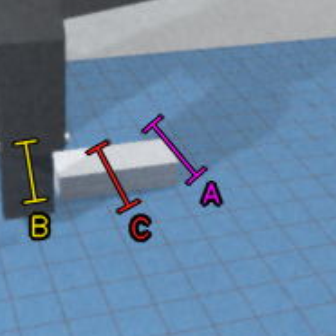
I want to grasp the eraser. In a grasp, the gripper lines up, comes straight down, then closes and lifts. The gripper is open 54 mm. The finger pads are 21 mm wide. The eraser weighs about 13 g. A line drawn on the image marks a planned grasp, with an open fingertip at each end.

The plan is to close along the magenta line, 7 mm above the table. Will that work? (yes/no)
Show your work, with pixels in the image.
Open fingertips: (152, 124) and (196, 175)
Way in: clear.
The fingers overlap it by 5 mm from their tips.
Width at the pads: 22 mm
Once gripped, the pads press on it head-on.
Weight: about 13 g
Center of mass: (113, 168), 27 mm horizontally from the middle of where it's gripped
The pads can hold that.
Answer: yes
